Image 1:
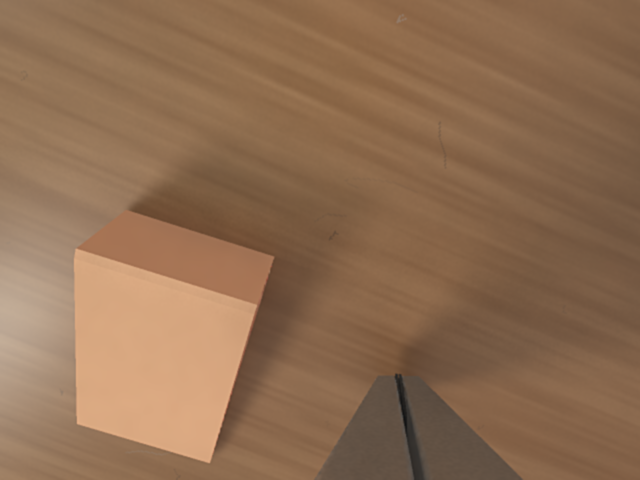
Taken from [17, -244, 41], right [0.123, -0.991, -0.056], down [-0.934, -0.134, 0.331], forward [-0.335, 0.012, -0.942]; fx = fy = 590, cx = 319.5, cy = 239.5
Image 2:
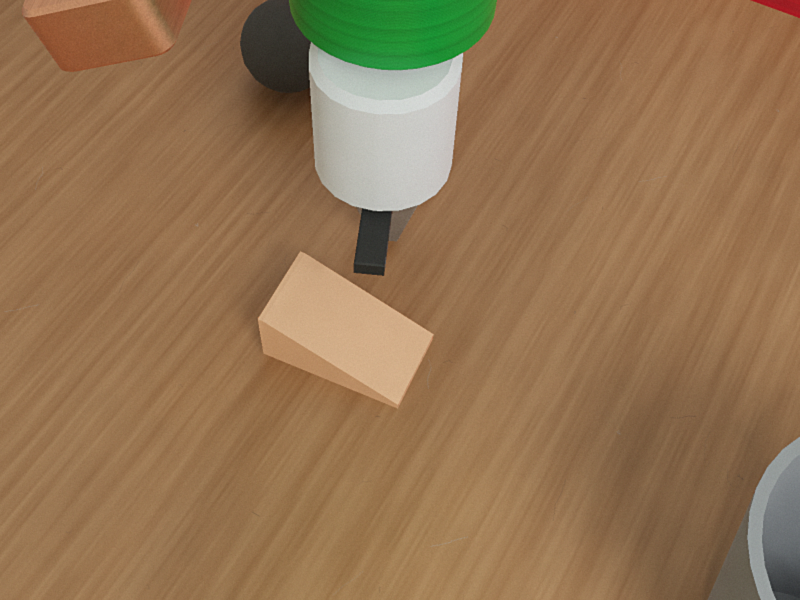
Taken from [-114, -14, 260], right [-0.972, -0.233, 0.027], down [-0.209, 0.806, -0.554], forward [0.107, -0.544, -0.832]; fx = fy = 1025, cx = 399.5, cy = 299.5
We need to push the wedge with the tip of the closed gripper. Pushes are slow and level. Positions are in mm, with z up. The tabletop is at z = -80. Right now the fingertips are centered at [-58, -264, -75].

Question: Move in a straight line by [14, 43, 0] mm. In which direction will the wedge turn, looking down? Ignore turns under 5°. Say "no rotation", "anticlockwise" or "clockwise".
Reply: anticlockwise
